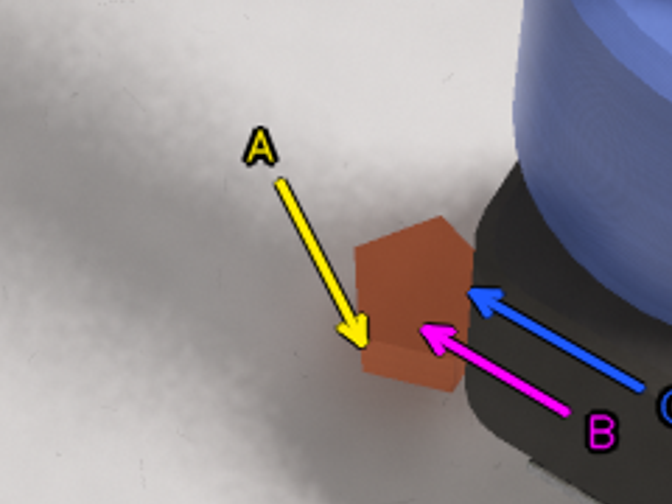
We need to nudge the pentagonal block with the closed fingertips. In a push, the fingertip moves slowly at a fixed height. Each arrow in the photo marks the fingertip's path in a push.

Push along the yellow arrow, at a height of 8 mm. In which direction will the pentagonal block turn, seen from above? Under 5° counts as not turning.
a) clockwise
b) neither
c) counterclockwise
c
